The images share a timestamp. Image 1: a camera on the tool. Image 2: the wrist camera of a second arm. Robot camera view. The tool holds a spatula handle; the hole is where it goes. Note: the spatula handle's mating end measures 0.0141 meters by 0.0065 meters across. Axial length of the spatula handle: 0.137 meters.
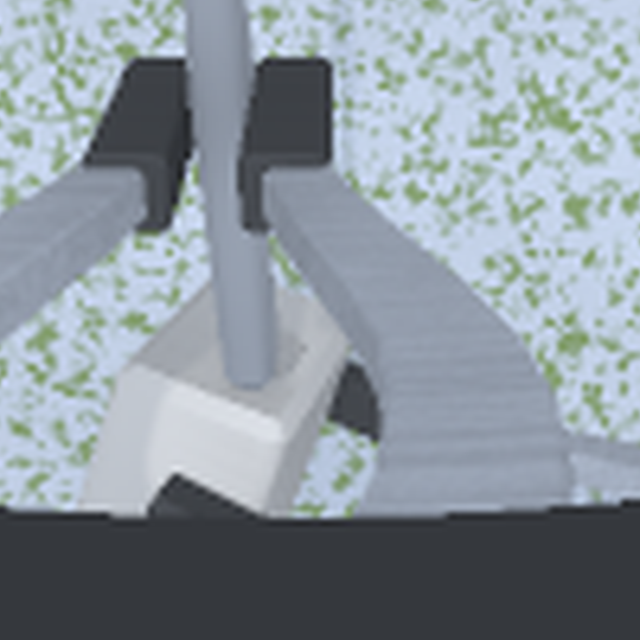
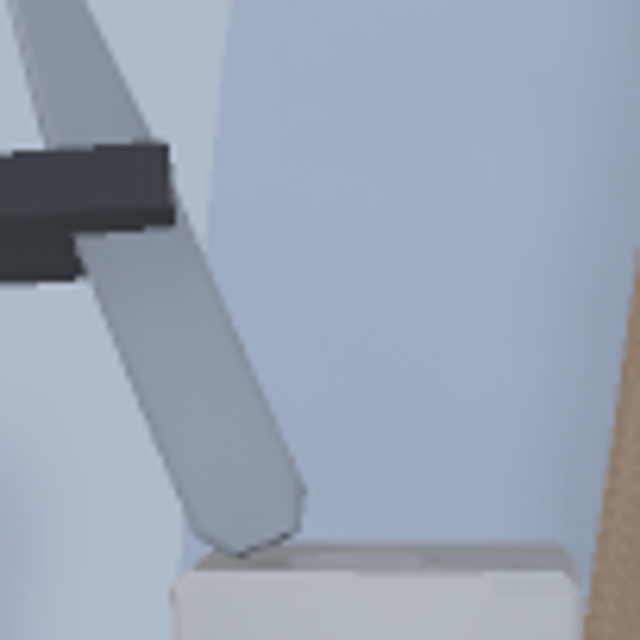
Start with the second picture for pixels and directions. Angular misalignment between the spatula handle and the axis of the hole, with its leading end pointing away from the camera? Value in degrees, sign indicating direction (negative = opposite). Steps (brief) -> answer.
If it were straight, the spatula handle would be seen about 80° from end-on
It's seen about 98° from end-on
Its tail end leans 98 - 80 = 18° away from the camera, so its leading end points towards the camera
Final answer: -18

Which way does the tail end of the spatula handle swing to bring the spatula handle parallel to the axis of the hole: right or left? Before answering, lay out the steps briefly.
Leading end at (265, 545)
50 mm back along its center line: (107, 169)
If it were straight, that would be at (261, 104)
The difference has a component of 163.2 px left
At about 8.33 px/mm, that's 163.2 / 8.33 = 19.6 mm
Its tail end leans asin(19.6 / 50) = 23° that way, so its leading end points right
Final answer: Right

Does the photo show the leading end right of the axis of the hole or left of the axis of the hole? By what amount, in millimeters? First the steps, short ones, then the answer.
Leading end at (265, 545), hole at (361, 561)
Gap along the axis ≈ 1.9 mm
Pushed straight in, it lands at (266, 561)
Its miss has a component of 95.2 px left
Scale that way ≈ 8.82 px/mm
Offset = 95.2 / 8.82 = 10.8 mm
Final answer: 10.8 mm left

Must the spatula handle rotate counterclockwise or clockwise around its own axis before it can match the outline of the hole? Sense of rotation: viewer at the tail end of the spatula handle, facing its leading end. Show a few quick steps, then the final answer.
Across its leading end, its midline runs from (231, 559) to (299, 530)
Matched to the hole, that would run from (233, 560) to (298, 529)
So it's rolled about 16° counterclockwise
Final answer: Clockwise
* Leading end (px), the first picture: (253, 368)
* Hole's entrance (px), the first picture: (264, 348)
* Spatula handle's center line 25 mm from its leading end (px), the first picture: (238, 231)
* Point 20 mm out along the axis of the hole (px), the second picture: (357, 386)
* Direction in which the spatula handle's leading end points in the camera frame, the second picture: [0.45, 0.85, -0.29]
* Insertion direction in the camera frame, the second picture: [0.01, 0.99, -0.10]
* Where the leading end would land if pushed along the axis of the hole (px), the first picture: (249, 380)

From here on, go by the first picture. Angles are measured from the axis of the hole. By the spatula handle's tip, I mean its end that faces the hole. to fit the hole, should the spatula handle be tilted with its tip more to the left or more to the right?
left

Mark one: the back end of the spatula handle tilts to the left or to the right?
left
